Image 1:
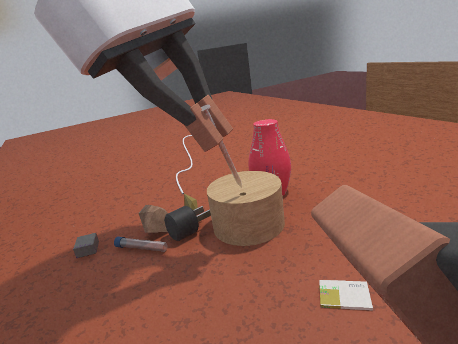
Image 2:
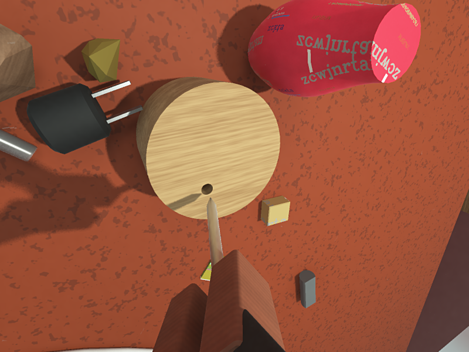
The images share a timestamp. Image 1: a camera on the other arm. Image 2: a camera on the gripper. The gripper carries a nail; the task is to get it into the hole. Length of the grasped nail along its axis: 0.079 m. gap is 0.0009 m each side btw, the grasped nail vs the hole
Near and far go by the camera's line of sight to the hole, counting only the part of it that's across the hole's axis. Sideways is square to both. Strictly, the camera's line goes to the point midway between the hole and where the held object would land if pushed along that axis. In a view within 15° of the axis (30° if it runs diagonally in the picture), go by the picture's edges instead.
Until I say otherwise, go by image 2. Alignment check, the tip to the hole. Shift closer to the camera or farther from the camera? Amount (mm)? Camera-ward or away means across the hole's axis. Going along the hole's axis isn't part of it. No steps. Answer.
0.6 mm closer
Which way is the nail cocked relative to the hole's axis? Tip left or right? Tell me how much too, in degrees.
17 degrees right
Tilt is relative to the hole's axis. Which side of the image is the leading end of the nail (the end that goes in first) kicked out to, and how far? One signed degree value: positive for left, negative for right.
-17°
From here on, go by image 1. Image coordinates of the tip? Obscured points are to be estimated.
[241, 187]
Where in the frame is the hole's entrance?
[242, 194]
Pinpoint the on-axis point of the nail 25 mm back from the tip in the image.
[230, 165]
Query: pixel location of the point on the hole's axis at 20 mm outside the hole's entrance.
[240, 173]
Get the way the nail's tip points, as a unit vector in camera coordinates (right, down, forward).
[0.38, 0.78, 0.50]
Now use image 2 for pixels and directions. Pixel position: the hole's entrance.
[207, 189]
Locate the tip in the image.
[210, 198]
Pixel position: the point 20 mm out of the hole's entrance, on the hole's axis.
[222, 208]
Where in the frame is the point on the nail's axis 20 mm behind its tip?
[213, 224]
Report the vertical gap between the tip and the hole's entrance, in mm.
7.0
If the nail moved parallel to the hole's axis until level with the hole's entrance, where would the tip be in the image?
[205, 191]
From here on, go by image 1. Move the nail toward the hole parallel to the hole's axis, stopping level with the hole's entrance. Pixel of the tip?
[242, 194]
